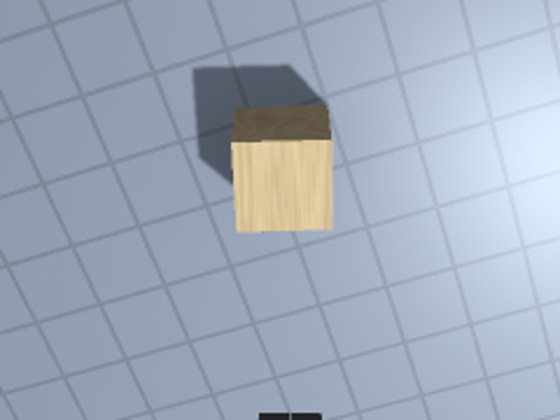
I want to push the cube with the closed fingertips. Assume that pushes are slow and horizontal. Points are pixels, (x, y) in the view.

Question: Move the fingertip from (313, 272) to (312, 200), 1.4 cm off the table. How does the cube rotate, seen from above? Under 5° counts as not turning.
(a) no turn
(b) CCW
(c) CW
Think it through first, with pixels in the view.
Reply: In the view, it goes mostly up.
The center of mass is at (283, 167).
The push's line passes right of the center of mass.
Pushing up, right of the center of mass, turns it counterclockwise.
Answer: b
